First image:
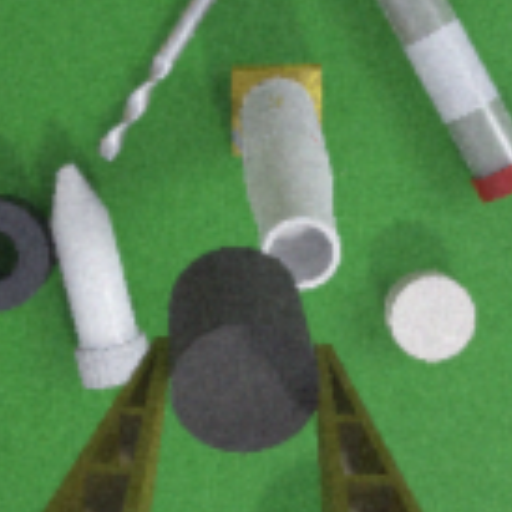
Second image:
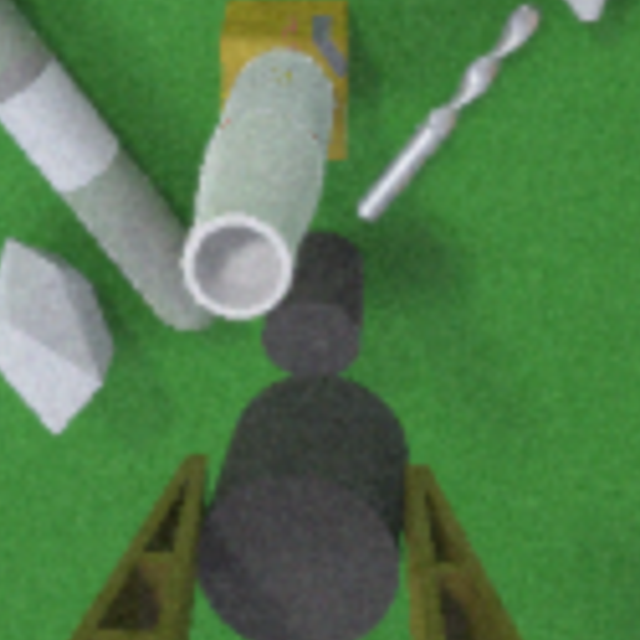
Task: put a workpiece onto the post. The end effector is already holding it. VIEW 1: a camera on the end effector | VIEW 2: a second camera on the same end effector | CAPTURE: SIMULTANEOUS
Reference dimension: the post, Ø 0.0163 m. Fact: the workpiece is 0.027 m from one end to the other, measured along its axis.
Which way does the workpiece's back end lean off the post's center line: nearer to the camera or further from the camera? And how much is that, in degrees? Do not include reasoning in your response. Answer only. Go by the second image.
0 deg
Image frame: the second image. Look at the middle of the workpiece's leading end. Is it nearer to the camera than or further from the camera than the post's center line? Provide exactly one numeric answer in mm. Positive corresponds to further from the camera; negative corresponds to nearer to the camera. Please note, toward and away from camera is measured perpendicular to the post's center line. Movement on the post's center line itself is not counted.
6.5
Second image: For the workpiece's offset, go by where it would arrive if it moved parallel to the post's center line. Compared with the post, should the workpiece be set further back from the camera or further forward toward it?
Further forward
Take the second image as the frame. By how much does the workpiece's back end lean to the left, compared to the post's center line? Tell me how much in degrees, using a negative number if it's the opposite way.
2
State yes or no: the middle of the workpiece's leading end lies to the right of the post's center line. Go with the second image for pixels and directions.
Yes
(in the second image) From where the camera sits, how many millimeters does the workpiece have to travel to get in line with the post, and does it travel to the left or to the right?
15.7 mm, to the left
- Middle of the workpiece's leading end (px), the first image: (234, 305)
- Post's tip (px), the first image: (301, 254)
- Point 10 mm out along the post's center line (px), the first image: (304, 275)
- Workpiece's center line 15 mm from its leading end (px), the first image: (240, 349)
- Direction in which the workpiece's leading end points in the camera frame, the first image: [-0.05, -0.41, 0.91]
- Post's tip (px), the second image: (237, 267)
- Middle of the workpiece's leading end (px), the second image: (319, 454)
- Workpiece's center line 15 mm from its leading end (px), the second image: (307, 513)
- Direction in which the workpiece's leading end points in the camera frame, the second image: [0.11, -0.37, 0.92]
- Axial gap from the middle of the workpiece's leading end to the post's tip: 40.5 mm
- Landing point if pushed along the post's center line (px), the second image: (333, 327)
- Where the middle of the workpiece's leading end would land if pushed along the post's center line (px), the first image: (231, 213)
